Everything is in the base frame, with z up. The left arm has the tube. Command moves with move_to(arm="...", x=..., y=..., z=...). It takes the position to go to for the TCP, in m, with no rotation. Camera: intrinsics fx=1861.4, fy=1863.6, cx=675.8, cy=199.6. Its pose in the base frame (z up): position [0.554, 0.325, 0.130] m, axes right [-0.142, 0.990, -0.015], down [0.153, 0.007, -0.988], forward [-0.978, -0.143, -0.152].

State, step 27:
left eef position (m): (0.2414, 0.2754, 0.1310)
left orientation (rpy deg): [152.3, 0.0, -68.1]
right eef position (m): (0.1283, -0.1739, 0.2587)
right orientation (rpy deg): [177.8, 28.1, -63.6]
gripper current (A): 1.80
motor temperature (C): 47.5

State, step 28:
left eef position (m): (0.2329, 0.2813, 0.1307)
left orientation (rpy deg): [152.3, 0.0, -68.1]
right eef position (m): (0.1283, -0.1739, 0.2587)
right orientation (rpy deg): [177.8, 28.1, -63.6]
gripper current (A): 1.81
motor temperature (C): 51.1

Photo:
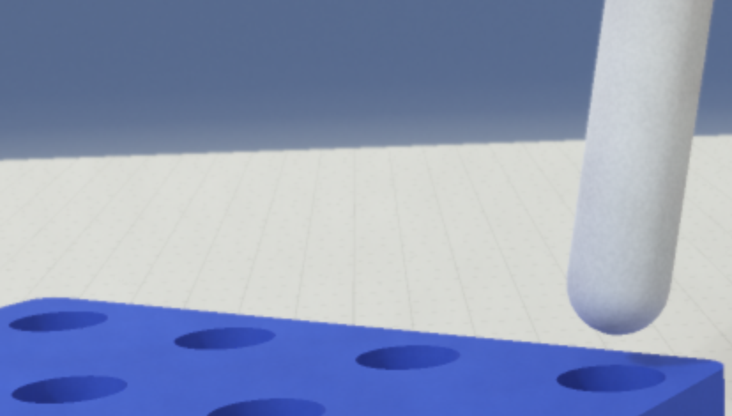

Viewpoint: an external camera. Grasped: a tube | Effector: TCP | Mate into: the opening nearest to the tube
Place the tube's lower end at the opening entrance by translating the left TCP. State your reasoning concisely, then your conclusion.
Now at (0.2329, 0.2813, 0.1307)
Move by (0.0061, 0.0009, -0.0066)
x: 0.2329 + 0.0061 = 0.2390
y: 0.2813 + 0.0009 = 0.2822
z: 0.1307 - 0.0066 = 0.1241
Answer: move_to(arm="left", x=0.2390, y=0.2822, z=0.1241)

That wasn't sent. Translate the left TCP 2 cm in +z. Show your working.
Now at (0.2329, 0.2813, 0.1307)
Move by (0.0000, 0.0000, 0.0200)
x: 0.2329 + 0.0000 = 0.2329
y: 0.2813 + 0.0000 = 0.2813
z: 0.1307 + 0.0200 = 0.1507
Answer: move_to(arm="left", x=0.2329, y=0.2813, z=0.1507)

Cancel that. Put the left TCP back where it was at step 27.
move_to(arm="left", x=0.2414, y=0.2754, z=0.1310)

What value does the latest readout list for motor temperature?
51.1 C
